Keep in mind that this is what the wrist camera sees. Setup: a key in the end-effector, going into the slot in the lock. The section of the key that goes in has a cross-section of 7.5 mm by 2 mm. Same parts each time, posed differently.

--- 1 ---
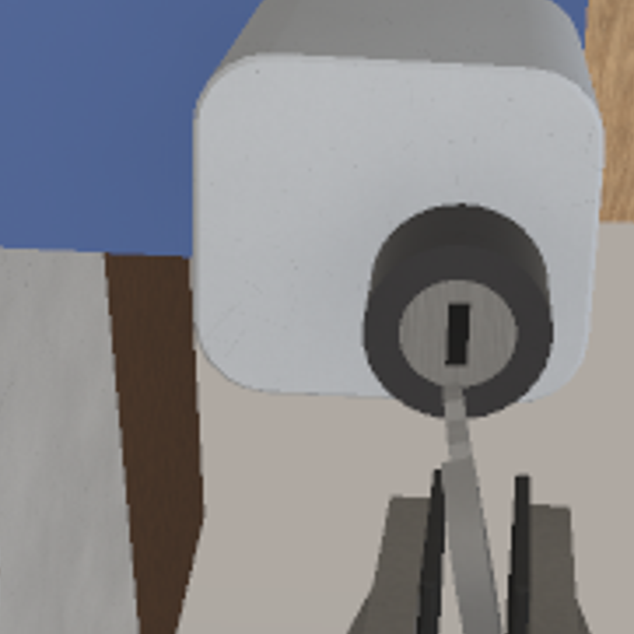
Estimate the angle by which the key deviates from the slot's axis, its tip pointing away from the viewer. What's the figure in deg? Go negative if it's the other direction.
-1.1

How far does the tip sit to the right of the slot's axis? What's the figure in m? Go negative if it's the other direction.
-0.0003

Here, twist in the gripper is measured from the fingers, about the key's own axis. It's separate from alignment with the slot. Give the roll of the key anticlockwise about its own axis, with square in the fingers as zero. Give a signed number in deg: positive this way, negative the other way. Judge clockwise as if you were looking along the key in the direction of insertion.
+11.6

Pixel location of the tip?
(453, 391)

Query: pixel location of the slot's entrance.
(457, 334)

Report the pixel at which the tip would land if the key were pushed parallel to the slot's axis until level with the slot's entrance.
(454, 363)

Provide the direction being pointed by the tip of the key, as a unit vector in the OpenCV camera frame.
[-0.10, -0.33, 0.94]

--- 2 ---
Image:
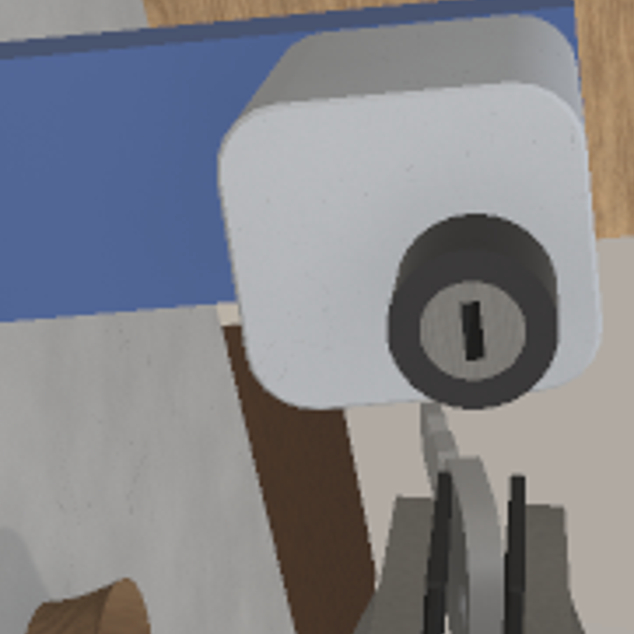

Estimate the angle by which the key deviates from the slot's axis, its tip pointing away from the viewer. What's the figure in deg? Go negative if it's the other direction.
+3.0

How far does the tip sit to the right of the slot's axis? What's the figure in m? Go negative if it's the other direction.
-0.0041

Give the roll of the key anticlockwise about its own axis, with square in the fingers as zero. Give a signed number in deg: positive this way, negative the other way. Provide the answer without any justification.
+3.6

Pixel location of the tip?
(428, 411)

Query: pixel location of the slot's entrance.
(472, 331)

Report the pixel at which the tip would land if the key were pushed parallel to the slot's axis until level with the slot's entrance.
(441, 327)

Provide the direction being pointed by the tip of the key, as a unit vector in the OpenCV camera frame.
[-0.17, -0.26, 0.95]

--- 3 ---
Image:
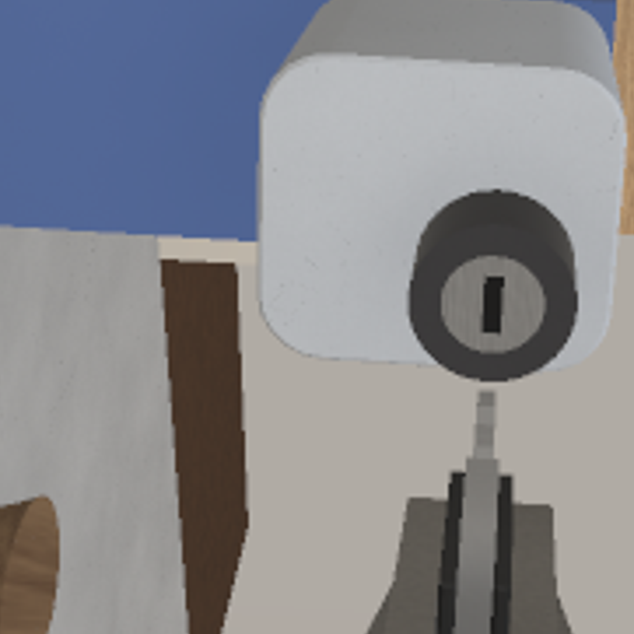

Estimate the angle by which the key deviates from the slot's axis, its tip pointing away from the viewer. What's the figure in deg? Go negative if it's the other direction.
0.0

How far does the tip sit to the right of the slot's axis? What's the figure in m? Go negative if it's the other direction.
0.0000

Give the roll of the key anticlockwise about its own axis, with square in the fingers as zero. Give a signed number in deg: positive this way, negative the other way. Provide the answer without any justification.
0.0

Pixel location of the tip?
(486, 399)

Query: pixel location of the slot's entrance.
(492, 304)

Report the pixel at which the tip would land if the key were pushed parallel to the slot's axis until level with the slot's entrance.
(492, 304)

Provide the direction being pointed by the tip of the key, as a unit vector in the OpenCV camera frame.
[0.01, -0.30, 0.95]

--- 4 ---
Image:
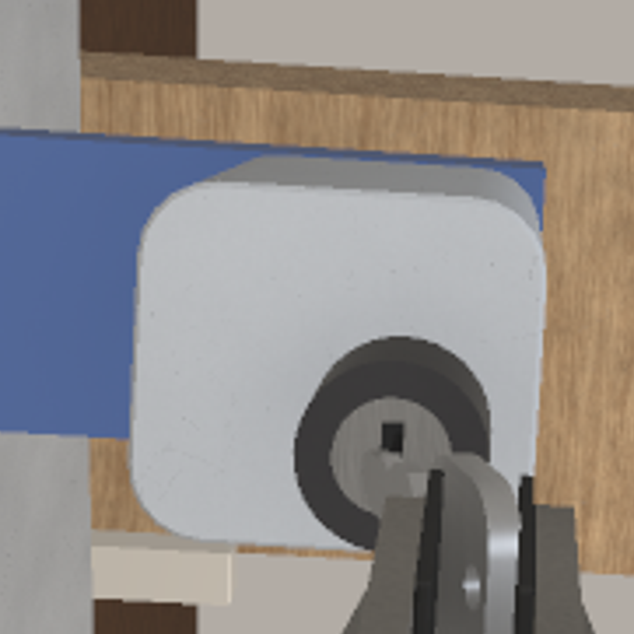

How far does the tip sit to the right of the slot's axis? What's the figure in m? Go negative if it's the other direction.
-0.0020

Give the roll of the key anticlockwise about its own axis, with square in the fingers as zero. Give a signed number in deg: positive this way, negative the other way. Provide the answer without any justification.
+0.2

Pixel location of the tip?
(370, 463)

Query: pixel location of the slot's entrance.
(391, 457)

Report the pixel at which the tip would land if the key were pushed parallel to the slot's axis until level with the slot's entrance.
(371, 459)

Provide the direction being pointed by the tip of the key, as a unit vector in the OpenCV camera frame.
[-0.35, -0.08, 0.93]

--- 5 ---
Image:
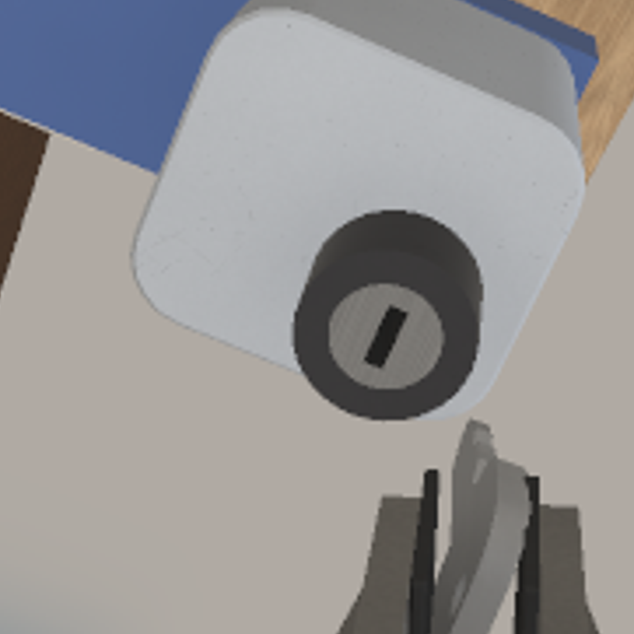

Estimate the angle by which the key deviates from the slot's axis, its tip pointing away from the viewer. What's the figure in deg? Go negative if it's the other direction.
+7.1

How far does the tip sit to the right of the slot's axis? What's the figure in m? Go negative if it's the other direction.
+0.0116

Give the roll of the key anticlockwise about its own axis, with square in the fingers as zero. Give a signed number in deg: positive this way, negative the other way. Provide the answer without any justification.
-18.6

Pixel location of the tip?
(473, 430)

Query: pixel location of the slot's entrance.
(385, 337)

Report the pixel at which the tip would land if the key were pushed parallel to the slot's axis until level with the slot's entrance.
(476, 389)

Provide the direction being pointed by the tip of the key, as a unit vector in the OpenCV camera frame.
[-0.03, -0.19, 0.98]

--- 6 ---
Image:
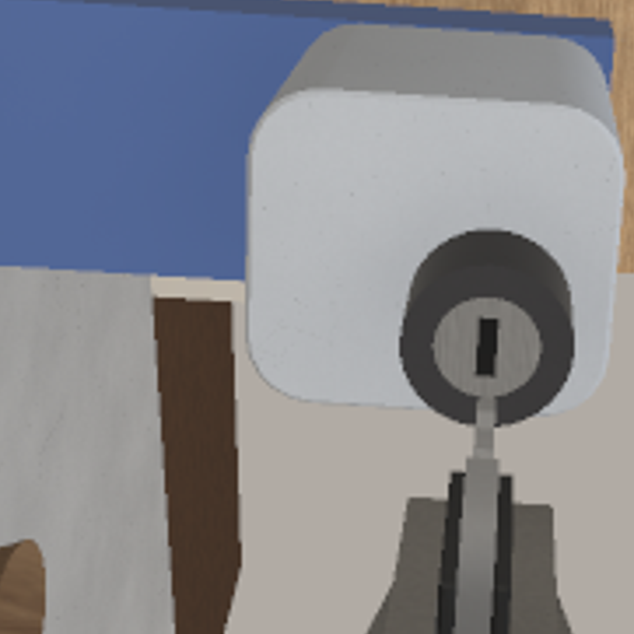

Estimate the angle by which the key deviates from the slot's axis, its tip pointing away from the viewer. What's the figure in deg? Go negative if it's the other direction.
0.0

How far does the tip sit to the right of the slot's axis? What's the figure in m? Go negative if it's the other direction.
+0.0004

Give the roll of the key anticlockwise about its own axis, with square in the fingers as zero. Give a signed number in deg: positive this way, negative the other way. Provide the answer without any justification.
0.0

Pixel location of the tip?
(486, 406)

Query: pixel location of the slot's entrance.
(487, 347)

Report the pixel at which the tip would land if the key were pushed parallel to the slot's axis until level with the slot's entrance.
(490, 335)

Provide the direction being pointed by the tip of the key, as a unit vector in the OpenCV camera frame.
[0.00, -0.28, 0.96]

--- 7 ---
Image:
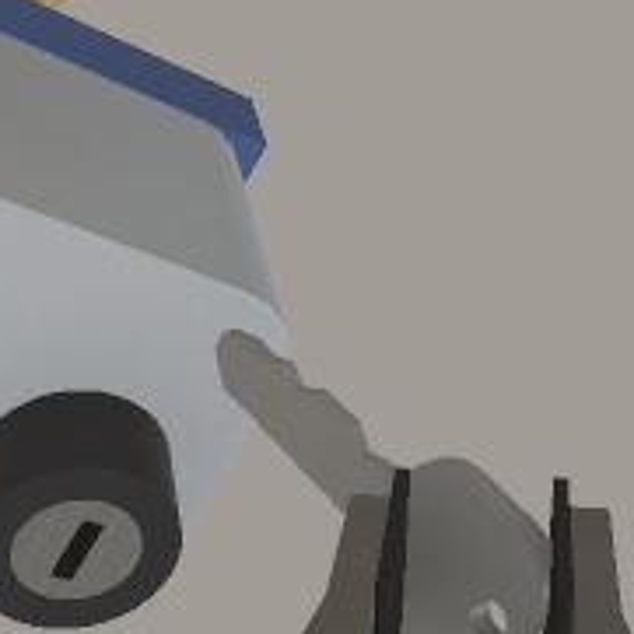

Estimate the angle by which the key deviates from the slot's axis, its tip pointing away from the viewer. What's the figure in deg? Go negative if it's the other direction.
-19.3

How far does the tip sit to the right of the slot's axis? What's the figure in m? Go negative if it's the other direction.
+0.0176

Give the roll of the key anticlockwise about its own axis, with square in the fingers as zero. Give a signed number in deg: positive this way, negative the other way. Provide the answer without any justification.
-34.4

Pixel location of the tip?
(226, 338)

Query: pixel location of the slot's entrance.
(77, 550)

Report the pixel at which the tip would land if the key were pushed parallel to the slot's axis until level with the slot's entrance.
(224, 331)

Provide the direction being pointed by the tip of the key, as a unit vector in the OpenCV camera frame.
[-0.70, -0.57, 0.44]

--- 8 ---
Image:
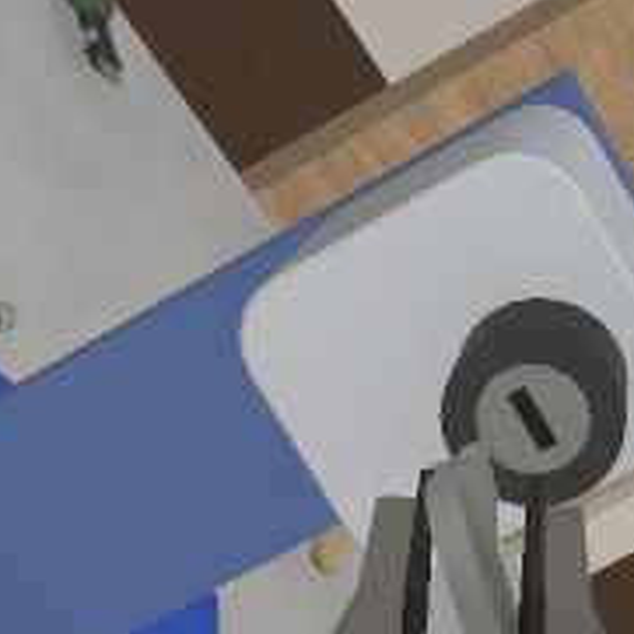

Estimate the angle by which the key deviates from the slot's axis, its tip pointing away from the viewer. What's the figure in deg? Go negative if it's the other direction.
+5.5

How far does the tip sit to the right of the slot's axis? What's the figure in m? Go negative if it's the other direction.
-0.0051

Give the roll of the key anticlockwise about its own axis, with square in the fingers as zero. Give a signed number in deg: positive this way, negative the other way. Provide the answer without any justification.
+22.0

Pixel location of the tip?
(477, 453)

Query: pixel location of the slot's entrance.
(532, 419)

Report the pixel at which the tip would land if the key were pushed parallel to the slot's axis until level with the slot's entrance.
(486, 427)

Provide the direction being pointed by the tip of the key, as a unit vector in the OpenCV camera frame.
[-0.02, -0.10, 0.99]
